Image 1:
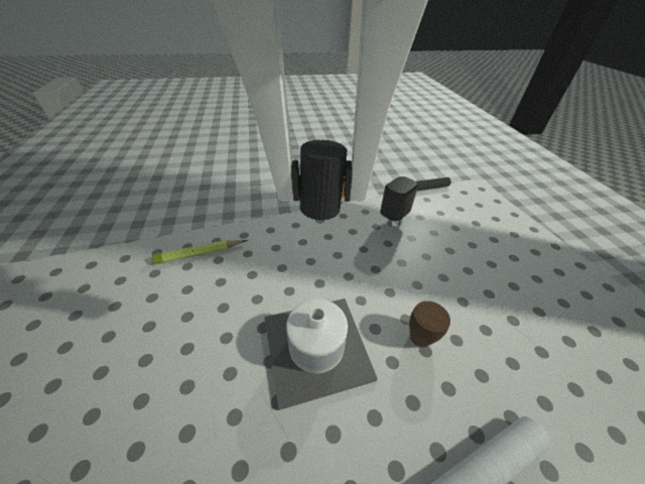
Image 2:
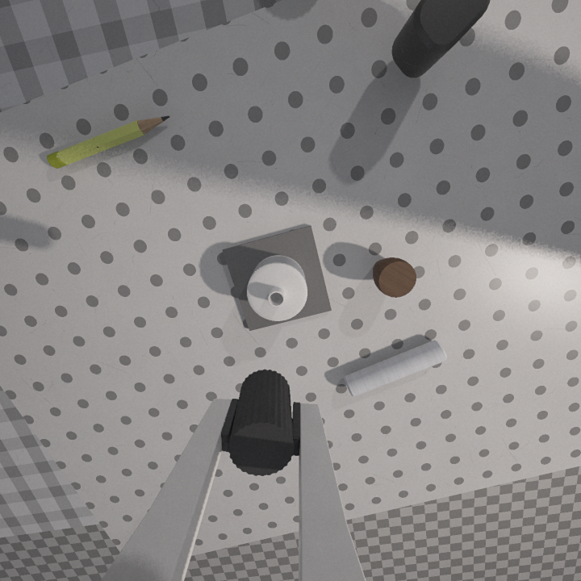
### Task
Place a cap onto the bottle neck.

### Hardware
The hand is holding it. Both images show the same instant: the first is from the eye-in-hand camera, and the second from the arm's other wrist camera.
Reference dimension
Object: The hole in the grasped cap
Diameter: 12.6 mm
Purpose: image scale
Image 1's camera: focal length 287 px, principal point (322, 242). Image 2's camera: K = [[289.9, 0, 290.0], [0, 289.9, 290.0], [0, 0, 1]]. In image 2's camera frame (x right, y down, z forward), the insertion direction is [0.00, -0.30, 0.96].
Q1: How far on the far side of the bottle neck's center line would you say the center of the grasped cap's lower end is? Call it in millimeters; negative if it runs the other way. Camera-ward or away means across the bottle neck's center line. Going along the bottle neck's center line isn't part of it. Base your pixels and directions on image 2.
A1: 3.8

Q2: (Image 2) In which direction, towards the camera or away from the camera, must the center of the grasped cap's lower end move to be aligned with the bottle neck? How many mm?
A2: towards, 3.8 mm

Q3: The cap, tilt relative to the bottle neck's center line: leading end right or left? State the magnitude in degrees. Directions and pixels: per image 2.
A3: left, 2 degrees

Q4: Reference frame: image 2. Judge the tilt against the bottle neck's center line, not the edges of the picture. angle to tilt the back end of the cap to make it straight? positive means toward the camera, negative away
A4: -2°

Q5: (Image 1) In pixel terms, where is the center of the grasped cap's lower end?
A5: (319, 208)

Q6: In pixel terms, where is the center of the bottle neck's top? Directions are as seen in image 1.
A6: (317, 314)

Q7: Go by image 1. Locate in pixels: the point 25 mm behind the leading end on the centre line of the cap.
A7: (323, 151)

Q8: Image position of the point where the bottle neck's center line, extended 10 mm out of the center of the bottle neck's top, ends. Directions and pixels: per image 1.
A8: (317, 305)

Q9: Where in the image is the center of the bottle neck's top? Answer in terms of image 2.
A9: (276, 299)

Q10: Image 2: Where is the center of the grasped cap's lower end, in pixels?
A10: (265, 391)

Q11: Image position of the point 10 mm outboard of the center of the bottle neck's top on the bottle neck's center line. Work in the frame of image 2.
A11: (275, 304)

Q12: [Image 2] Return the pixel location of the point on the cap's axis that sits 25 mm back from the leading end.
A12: (261, 447)

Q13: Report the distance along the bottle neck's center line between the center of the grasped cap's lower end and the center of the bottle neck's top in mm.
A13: 87.9 mm

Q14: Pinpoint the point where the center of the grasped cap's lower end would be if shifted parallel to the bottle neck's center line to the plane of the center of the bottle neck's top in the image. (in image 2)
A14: (276, 304)

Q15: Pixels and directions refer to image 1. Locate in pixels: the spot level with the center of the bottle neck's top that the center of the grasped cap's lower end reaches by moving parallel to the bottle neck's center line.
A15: (317, 319)
